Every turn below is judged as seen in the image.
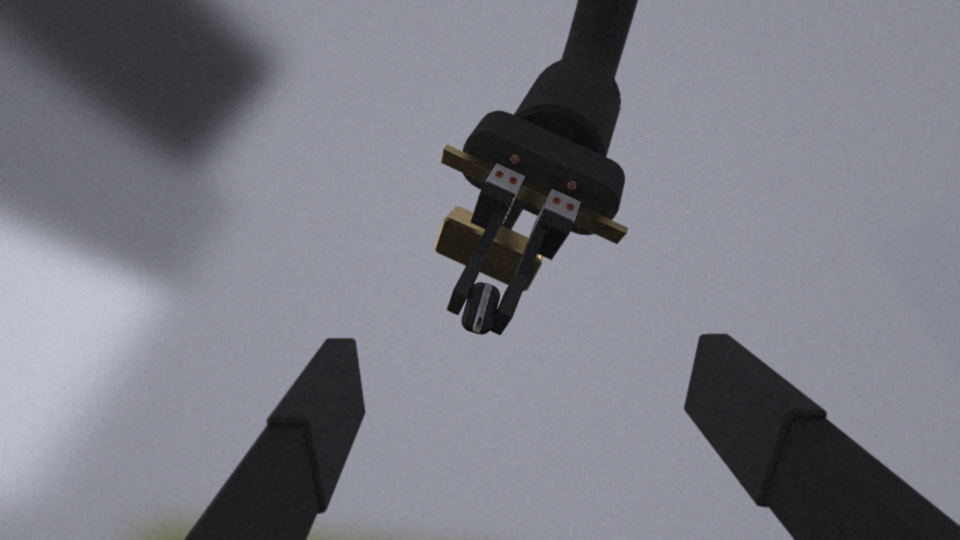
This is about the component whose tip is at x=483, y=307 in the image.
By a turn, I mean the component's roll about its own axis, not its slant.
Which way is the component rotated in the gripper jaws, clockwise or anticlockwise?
anticlockwise

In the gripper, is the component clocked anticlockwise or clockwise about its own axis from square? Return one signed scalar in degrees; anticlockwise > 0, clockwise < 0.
+9
